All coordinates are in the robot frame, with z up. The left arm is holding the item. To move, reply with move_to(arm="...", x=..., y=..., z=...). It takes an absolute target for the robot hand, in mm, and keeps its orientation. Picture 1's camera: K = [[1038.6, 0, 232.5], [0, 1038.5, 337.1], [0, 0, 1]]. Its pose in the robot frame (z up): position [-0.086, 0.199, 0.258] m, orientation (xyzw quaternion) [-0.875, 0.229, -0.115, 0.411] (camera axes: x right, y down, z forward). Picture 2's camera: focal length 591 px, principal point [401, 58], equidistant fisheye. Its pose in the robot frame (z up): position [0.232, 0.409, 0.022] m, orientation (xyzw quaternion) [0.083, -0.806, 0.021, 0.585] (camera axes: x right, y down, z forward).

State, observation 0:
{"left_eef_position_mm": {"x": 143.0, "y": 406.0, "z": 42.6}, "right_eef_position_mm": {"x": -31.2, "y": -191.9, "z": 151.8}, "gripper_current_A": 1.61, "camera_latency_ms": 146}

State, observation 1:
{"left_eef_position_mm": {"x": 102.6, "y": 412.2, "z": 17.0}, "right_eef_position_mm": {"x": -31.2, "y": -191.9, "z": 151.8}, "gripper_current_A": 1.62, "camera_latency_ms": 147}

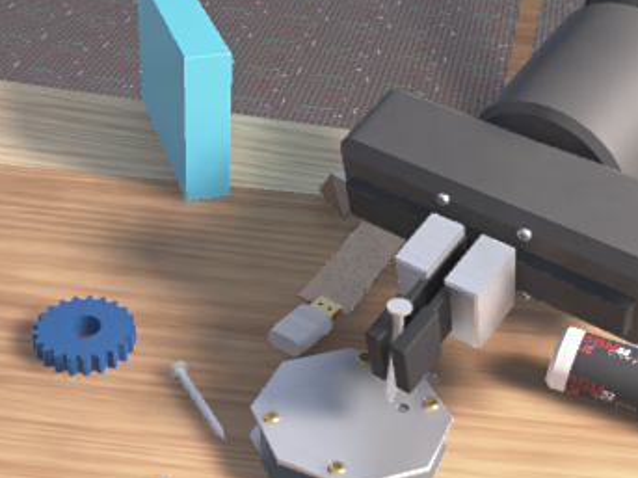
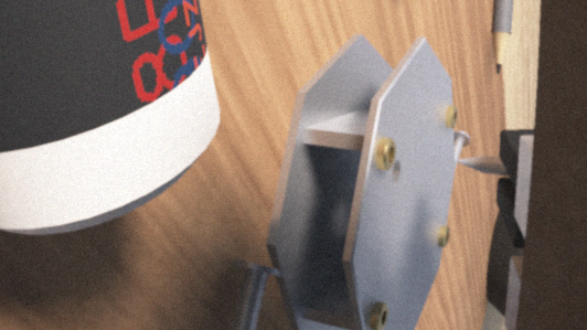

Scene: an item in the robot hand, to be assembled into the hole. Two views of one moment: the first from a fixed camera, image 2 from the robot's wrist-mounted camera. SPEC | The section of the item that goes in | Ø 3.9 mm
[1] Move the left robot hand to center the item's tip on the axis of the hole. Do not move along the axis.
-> move_to(arm="left", x=112.6, y=415.7, z=17.0)

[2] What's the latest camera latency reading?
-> 147 ms
